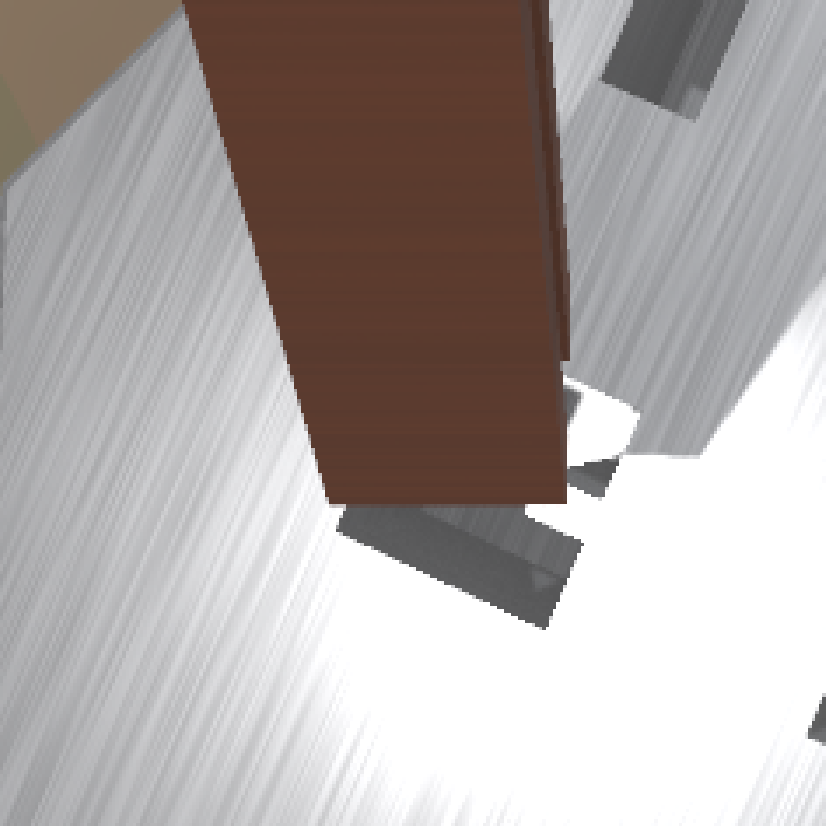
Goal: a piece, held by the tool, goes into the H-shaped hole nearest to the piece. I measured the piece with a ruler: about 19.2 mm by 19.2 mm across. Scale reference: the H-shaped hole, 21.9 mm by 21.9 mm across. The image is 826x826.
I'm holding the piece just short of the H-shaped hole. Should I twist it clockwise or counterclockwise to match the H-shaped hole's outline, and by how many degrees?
Clockwise, 26.2 degrees.

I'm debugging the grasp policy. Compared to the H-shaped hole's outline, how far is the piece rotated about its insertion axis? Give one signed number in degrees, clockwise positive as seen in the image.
-26.2°

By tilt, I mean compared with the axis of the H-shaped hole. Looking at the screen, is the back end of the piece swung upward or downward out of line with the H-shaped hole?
upward

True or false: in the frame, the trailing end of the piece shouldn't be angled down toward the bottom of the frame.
False

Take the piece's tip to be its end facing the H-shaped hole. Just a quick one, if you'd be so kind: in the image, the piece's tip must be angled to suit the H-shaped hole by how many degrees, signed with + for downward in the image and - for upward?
-25.5°

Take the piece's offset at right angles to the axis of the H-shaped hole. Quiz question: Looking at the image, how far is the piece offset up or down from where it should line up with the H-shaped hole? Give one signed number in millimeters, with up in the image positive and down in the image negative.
+7.4 mm

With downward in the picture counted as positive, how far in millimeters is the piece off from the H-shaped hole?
-7.4 mm

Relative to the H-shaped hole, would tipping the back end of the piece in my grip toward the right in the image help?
No

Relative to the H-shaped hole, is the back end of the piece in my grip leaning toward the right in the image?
Yes

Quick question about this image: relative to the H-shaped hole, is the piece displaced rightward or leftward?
It's displaced rightward.

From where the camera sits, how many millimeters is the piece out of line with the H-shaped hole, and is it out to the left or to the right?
3.5 mm, to the right
